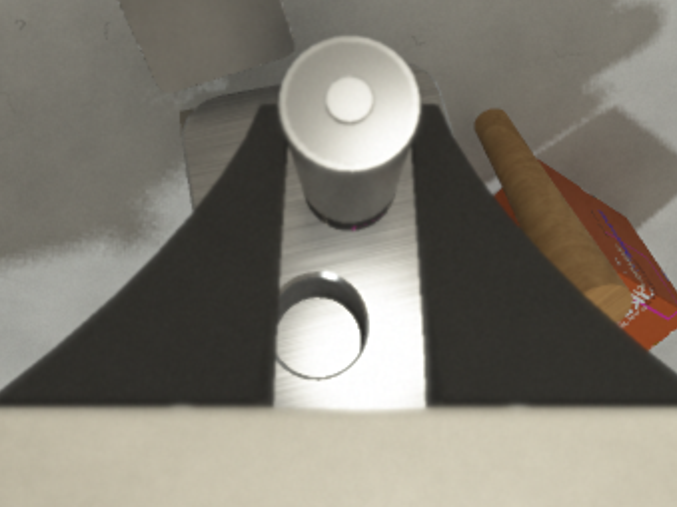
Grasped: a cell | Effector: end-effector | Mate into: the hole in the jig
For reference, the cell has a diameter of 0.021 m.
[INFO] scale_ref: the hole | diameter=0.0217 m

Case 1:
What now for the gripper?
Swing the cell's rear end 2° right and 6° toward the top of the picture, pivoting on its tip. Move the cell 6.7 mm left and 29.5 mm toward the bottom of the picture. Then push it straight in.
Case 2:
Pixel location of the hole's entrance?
(317, 324)
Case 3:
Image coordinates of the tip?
(349, 184)
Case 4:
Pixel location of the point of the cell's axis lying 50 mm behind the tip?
(349, 133)
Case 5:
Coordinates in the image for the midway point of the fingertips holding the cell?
(349, 114)
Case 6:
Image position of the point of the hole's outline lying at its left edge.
(269, 324)
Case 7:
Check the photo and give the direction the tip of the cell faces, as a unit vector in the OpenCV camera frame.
[0.00, 0.30, 0.95]
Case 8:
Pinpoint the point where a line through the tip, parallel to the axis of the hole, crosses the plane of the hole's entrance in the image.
(347, 196)
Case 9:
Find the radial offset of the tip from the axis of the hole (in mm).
30.3 mm
